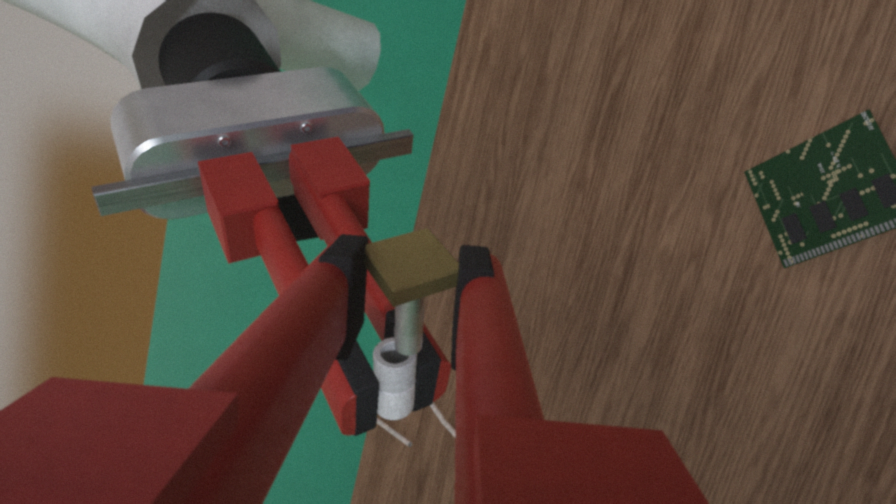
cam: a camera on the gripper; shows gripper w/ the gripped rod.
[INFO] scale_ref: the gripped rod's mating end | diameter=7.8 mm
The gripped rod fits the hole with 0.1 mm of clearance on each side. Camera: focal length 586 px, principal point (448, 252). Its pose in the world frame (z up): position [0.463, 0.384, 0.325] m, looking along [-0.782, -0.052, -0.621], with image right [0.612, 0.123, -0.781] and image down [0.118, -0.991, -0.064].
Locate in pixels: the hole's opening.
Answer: (395, 352)

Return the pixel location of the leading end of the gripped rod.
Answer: (408, 345)

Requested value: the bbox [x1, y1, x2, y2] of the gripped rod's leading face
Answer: [394, 335, 421, 355]

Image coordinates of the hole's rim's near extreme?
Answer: (394, 363)

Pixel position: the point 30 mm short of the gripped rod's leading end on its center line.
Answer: (411, 262)

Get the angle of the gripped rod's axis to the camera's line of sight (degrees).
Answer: 43°

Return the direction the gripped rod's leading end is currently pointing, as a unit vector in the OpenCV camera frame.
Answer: [-0.07, 0.79, 0.61]

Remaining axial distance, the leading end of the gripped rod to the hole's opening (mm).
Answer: 3.2 mm

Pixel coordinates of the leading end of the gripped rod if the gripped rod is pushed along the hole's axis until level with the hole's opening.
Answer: (407, 352)

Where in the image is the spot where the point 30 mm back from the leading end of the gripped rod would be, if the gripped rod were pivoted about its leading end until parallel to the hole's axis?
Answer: (411, 262)

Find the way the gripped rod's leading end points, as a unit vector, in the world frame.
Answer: [-0.43, -0.82, -0.38]

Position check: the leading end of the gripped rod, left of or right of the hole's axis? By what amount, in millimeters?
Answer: Right, 3.6 mm

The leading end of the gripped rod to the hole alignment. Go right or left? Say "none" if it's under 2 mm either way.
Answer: Left

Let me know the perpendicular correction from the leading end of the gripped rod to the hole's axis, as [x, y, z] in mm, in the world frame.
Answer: [-2.1, -0.2, 3.0]

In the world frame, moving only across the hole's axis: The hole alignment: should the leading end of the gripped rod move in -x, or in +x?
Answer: -x

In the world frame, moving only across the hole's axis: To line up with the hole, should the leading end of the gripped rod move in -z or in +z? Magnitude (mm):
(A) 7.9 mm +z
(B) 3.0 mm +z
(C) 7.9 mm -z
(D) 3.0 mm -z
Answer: B

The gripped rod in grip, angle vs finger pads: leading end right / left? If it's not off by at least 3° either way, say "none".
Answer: none

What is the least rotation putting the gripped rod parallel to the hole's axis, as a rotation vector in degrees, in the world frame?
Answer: [0, 0, 0]

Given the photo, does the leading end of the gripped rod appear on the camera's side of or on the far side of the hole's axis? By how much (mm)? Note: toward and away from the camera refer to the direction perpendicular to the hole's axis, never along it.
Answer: Camera's side, 0.1 mm

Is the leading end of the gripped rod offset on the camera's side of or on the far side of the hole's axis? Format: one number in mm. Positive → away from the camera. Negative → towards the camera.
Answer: -0.1
